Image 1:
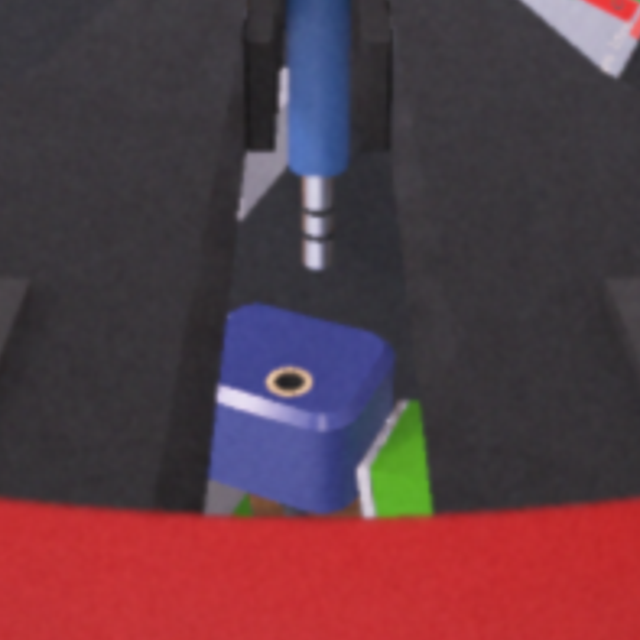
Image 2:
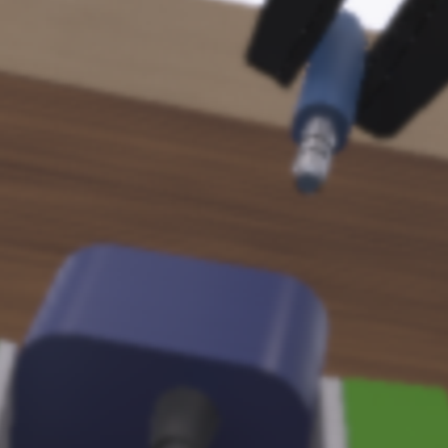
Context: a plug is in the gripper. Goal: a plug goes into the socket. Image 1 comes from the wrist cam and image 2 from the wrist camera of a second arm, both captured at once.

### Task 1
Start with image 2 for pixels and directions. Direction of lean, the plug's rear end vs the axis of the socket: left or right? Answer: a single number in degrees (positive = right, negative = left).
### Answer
0
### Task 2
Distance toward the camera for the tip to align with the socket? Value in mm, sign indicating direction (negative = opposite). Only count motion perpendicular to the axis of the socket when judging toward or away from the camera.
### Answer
-4.3
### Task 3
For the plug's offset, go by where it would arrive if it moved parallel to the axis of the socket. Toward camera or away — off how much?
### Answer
4.3 mm toward the camera.
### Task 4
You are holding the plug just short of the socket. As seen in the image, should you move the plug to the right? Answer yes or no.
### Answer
No
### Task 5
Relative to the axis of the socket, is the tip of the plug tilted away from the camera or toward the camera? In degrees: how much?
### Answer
0 degrees
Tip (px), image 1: [318, 263]
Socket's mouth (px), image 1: [289, 381]
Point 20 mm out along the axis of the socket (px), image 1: [287, 262]
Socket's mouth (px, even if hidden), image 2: [218, 312]
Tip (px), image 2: [308, 182]
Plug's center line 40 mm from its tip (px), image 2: [339, 50]
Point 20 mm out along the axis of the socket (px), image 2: [246, 218]
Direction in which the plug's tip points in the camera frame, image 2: [-0.28, 0.37, -0.89]
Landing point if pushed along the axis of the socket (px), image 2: [282, 290]
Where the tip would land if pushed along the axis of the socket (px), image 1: [318, 409]
